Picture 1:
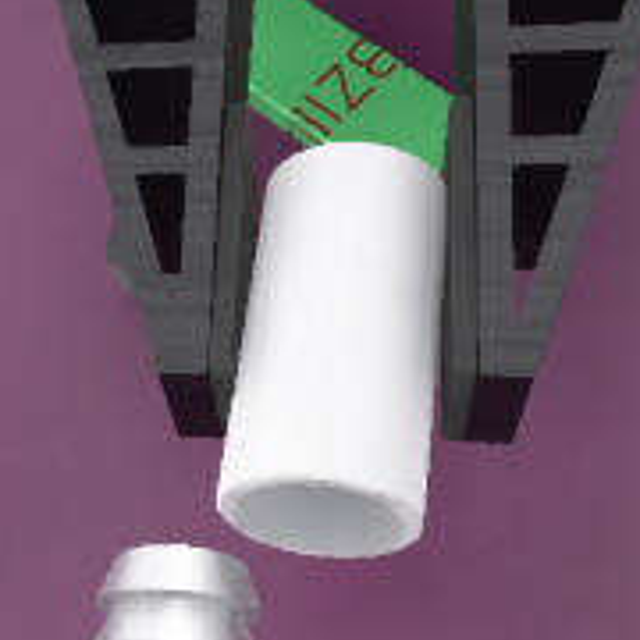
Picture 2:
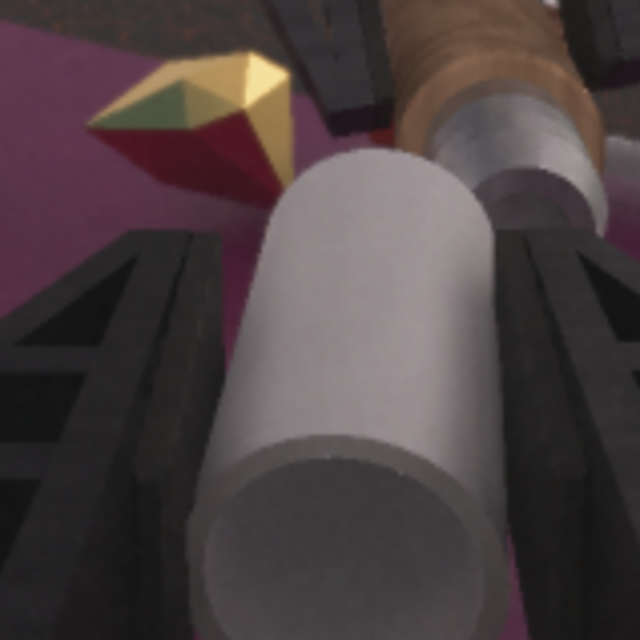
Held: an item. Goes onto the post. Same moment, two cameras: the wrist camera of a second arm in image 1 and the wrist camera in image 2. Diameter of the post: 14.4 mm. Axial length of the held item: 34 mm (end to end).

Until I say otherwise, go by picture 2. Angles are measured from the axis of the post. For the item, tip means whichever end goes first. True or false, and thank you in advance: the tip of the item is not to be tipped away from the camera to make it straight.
False
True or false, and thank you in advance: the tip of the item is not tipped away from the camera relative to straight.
True
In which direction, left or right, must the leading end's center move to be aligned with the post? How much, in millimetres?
Right, 11 mm
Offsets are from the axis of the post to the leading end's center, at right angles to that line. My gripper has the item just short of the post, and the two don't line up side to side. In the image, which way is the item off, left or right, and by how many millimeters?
Left, 11 mm
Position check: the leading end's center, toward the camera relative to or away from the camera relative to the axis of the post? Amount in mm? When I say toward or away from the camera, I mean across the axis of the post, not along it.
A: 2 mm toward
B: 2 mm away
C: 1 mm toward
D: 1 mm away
A
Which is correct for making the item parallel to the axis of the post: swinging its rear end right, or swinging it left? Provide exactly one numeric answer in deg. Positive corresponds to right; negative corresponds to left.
5.2
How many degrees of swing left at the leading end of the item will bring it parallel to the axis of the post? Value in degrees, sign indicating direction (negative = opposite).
5.2
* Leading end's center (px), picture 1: (317, 520)
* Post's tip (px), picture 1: (181, 564)
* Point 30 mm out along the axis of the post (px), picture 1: (203, 260)
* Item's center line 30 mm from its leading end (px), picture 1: (352, 232)
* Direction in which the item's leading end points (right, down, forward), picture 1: [-0.18, 0.89, -0.42]
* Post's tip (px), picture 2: (525, 234)
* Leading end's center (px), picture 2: (380, 254)
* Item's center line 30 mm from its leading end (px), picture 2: (348, 531)
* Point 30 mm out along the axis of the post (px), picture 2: (589, 456)
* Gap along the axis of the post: 4 mm
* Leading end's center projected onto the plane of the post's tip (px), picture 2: (378, 230)
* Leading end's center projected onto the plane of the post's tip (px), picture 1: (315, 568)
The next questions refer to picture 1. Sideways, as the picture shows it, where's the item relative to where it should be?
Too far right
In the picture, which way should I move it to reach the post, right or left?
left
